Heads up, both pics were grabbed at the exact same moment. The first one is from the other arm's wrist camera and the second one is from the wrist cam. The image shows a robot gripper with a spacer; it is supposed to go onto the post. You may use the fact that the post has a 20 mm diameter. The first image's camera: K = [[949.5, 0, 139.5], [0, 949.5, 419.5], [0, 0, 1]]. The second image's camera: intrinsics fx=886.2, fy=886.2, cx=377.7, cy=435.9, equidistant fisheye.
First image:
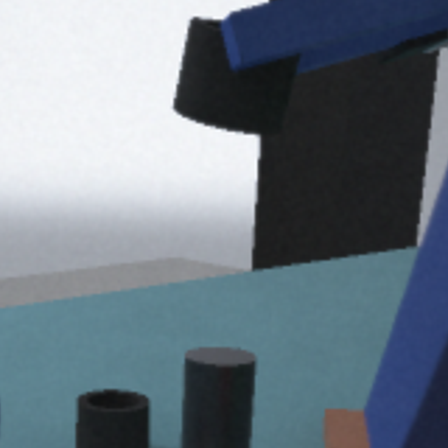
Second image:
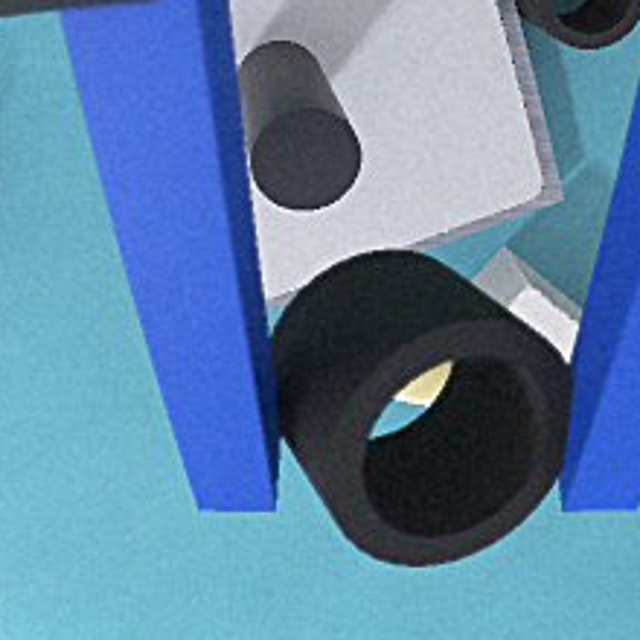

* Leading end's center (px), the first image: (226, 119)
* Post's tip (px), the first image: (220, 355)
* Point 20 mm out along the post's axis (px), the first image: (224, 284)
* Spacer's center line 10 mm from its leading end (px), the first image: (235, 79)
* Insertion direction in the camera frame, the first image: [-0.03, 0.95, 0.32]
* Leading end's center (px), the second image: (376, 362)
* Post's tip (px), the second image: (306, 160)
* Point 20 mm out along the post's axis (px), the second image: (321, 204)
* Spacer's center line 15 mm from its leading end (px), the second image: (430, 420)
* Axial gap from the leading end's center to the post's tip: 63 mm
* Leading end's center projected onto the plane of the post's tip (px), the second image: (311, 170)
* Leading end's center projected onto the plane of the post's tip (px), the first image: (214, 356)
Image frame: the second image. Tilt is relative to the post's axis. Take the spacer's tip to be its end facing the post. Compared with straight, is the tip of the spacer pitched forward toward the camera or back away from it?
The tip is pitched back away from the camera.
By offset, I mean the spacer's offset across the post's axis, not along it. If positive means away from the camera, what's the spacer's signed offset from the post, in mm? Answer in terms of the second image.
+2 mm
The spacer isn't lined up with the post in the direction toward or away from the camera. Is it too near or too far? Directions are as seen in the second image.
Too far
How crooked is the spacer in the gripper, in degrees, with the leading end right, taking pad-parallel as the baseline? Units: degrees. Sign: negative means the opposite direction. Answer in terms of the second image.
-22
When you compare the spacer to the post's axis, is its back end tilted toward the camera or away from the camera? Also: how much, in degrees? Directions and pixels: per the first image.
9° toward
